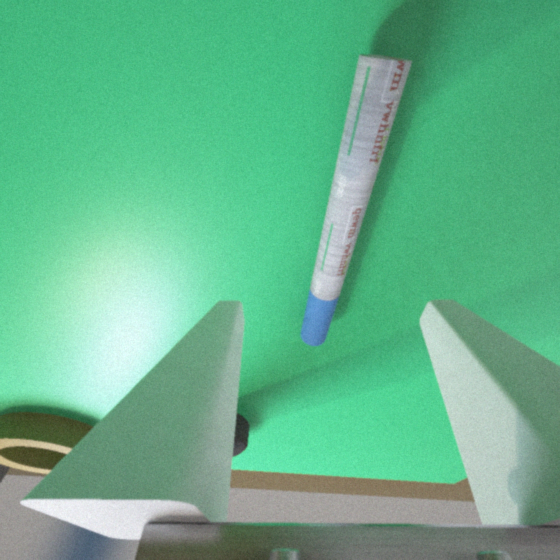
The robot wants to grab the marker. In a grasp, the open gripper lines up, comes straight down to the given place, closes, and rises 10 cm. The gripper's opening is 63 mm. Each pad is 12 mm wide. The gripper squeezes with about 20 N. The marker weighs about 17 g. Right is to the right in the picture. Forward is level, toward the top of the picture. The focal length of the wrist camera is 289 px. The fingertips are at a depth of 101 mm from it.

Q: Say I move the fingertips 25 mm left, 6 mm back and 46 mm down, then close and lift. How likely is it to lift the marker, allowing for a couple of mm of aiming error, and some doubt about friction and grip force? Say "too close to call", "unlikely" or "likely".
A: unlikely

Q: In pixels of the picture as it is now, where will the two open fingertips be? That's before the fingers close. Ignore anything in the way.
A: (201, 247) and (332, 247)
